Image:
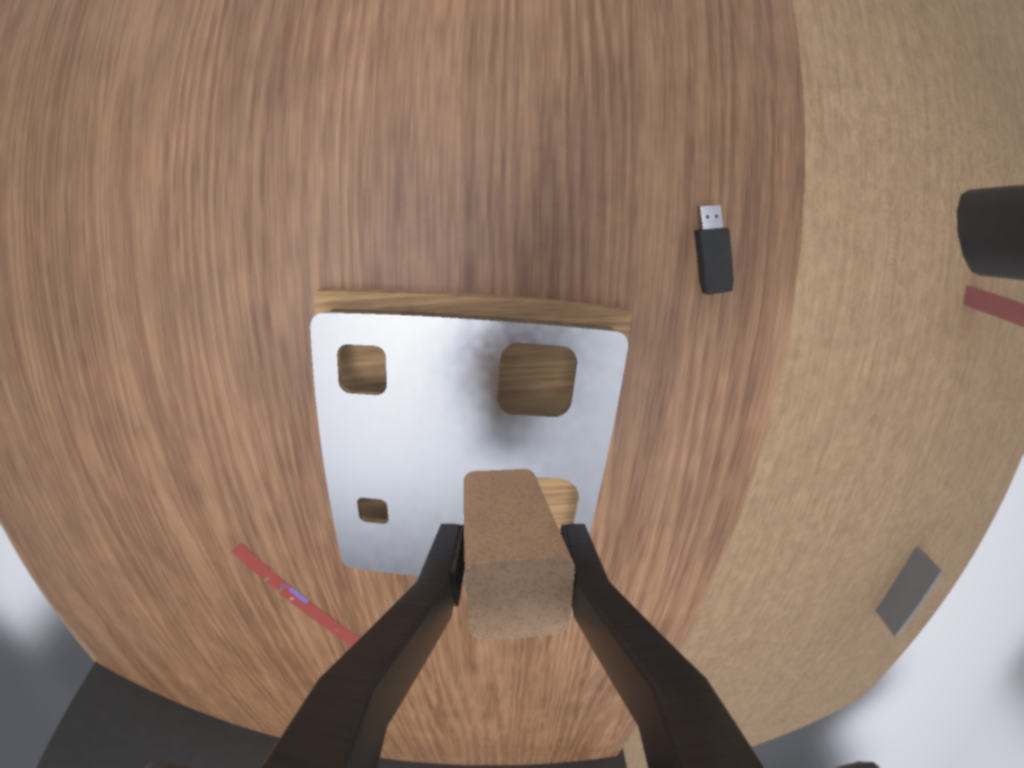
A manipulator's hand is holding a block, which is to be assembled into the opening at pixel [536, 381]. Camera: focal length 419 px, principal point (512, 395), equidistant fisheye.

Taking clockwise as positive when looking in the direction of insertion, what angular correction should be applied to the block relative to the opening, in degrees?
4°

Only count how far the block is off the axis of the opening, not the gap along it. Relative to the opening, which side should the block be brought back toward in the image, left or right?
Right

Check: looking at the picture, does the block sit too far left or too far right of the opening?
Too far left

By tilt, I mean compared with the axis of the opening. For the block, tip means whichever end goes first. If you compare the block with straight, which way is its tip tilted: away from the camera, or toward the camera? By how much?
Away from the camera, 10 degrees

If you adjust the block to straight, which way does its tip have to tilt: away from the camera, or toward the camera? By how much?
Toward the camera, 10 degrees

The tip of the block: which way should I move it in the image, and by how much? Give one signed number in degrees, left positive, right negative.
-6°

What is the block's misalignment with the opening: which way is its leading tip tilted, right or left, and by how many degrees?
Left, 6 degrees

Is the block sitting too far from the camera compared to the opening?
Yes

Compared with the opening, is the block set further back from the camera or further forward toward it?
Further back
